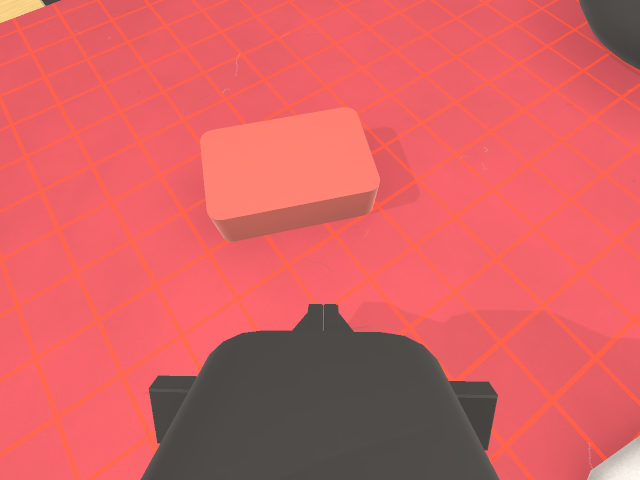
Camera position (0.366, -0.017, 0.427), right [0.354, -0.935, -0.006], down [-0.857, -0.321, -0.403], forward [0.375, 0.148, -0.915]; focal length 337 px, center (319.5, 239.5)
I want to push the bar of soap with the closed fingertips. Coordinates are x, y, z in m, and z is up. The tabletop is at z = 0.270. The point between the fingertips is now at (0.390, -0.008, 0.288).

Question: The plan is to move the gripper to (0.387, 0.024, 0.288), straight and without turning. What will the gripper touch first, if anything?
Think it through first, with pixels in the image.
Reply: Path of the gripper's tip: (323, 319) to (246, 300)
Height above the table: 0.018 m to 0.018 m
Nothing is in the way.
Answer: Nothing

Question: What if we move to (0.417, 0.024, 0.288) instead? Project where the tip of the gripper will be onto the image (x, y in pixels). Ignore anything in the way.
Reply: (277, 237)

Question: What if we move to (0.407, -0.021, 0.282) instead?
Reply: (364, 296)

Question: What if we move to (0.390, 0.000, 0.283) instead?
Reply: (303, 316)

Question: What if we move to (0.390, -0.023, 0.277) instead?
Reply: (355, 337)
